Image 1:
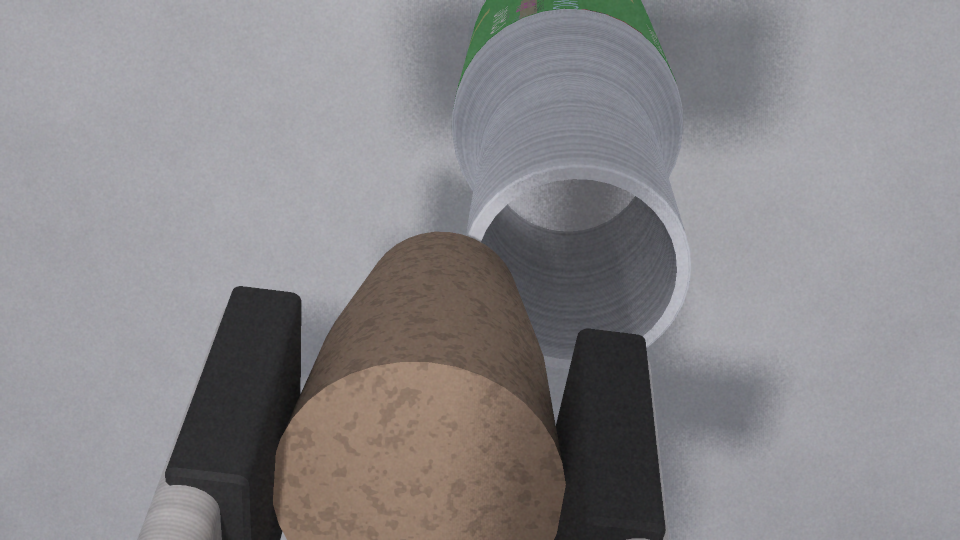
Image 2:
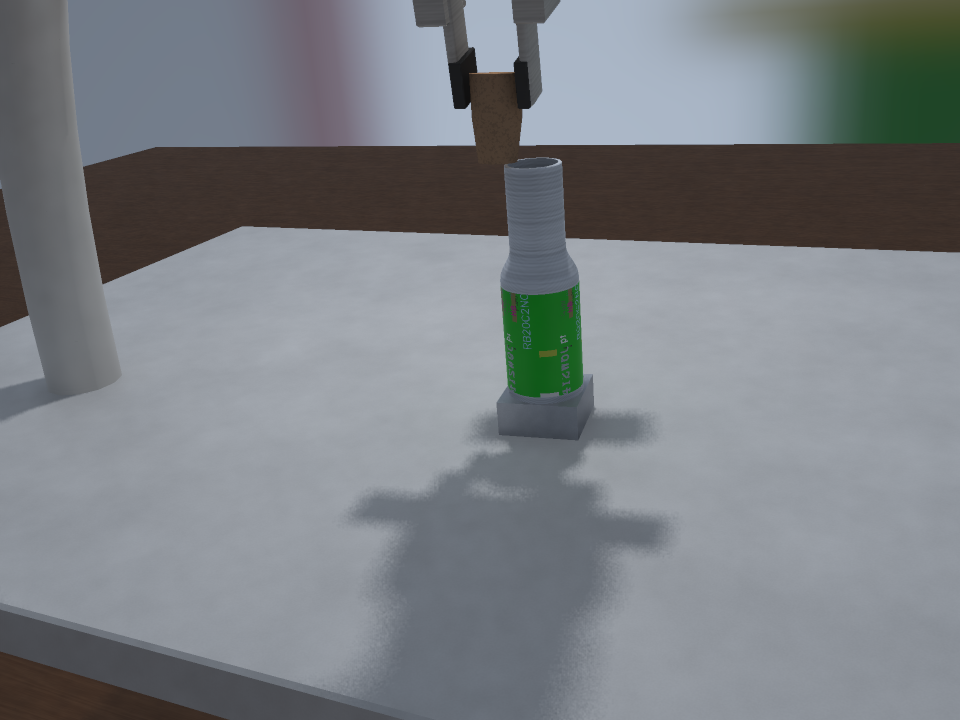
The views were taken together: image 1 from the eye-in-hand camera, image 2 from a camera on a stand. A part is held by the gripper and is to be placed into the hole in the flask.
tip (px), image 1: [441, 303]
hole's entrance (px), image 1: [575, 273]
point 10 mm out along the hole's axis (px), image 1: [577, 307]
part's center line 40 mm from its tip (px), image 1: [422, 464]
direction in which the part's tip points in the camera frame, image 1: [0.02, -0.37, 0.93]
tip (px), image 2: [497, 161]
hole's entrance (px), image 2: [532, 163]
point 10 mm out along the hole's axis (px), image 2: [531, 144]
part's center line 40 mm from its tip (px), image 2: [496, 83]
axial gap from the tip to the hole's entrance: 2.2 mm
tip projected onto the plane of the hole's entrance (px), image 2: [498, 166]
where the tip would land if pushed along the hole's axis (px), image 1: [443, 296]
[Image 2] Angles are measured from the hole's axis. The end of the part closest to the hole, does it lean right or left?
It leans left.
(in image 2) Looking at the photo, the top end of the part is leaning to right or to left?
right
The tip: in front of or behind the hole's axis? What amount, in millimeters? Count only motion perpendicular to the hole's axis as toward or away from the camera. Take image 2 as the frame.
in front, 1.1 mm
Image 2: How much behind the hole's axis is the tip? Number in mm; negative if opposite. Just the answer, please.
-1.1
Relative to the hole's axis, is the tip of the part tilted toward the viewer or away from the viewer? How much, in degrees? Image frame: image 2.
toward, 4°
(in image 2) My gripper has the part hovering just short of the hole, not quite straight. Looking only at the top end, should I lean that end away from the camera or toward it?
Toward the camera.
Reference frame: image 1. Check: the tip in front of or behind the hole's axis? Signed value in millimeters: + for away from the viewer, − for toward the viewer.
4.9
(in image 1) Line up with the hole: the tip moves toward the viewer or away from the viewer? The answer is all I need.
toward
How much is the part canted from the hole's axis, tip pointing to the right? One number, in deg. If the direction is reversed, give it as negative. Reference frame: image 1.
-2
